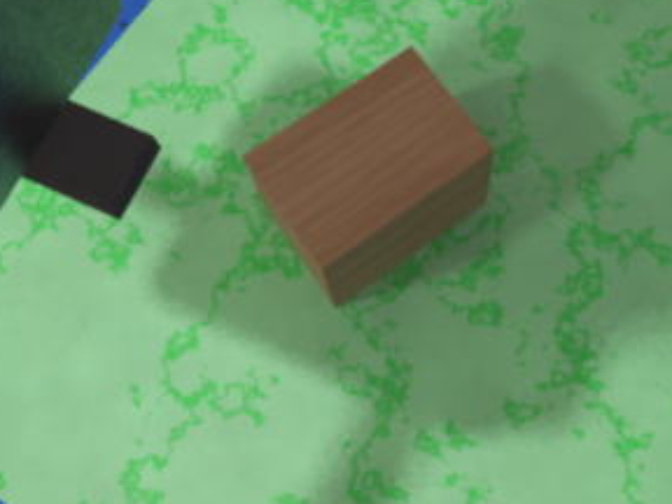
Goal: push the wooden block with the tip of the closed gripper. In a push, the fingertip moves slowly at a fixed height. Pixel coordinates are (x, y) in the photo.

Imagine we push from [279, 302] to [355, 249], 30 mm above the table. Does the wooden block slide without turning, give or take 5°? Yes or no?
No
